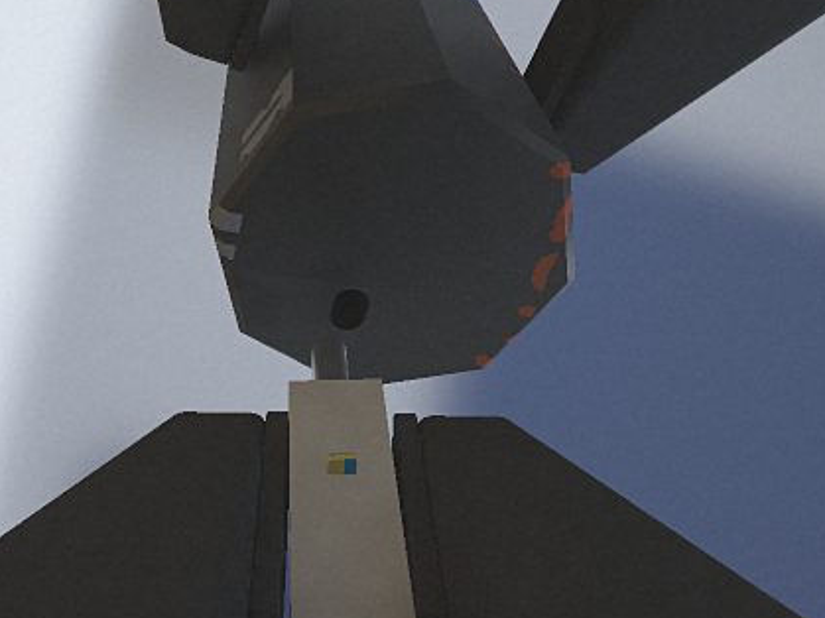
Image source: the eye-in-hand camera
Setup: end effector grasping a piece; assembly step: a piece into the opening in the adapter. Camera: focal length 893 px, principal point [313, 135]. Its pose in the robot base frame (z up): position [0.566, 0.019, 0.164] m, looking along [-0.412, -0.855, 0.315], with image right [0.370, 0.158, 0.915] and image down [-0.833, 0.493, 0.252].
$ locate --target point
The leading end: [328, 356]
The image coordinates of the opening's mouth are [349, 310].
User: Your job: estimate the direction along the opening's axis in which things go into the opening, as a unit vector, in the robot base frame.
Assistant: [0.01, -0.99, 0.13]

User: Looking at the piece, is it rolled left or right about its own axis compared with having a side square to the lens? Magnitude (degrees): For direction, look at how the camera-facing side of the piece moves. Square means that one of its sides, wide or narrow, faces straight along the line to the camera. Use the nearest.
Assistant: right, 4 degrees

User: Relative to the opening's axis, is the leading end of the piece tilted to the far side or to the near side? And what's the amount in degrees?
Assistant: 0 degrees

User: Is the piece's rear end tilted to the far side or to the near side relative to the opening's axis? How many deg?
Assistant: 0 degrees

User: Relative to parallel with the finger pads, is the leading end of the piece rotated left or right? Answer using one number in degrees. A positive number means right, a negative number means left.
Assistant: -2

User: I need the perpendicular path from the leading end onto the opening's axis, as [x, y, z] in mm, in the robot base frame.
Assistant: [2.9, 0.2, 1.2]

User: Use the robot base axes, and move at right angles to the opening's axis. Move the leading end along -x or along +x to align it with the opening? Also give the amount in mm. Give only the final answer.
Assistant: +x, 3 mm

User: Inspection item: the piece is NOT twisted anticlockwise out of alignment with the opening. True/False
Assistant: False

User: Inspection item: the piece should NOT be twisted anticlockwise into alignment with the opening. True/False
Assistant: True

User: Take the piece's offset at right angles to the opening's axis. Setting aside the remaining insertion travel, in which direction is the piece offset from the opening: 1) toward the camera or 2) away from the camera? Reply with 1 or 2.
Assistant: 2

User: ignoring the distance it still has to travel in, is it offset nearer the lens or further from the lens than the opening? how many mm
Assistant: further from the lens, 2 mm
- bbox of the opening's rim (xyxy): [329, 289, 368, 330]
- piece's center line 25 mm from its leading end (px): [345, 606]
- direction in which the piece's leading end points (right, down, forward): [-0.03, -0.47, 0.88]
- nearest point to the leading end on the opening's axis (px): [352, 337]
